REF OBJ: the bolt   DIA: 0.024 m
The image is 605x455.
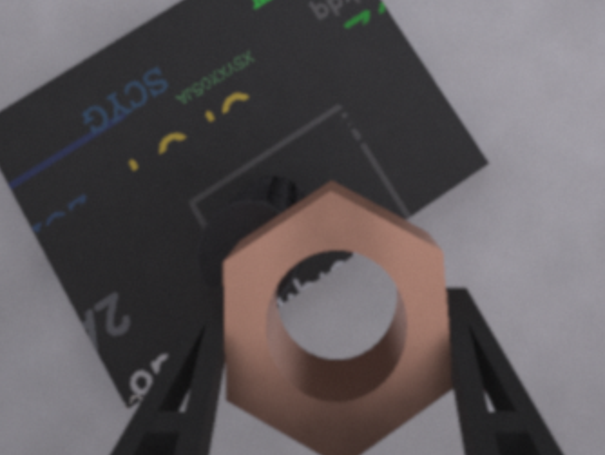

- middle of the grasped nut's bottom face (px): (336, 293)
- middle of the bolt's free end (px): (248, 254)
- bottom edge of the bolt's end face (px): (246, 306)
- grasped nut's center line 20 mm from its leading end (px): (336, 323)
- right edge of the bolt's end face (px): (297, 254)
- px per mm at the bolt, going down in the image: 4.8
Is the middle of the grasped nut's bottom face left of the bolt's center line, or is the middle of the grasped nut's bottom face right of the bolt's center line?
right
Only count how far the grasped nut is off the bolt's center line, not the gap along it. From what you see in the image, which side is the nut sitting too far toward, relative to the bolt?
The right
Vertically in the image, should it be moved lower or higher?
Higher
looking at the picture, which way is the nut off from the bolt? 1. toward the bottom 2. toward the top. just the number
1
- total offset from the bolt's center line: 20 mm
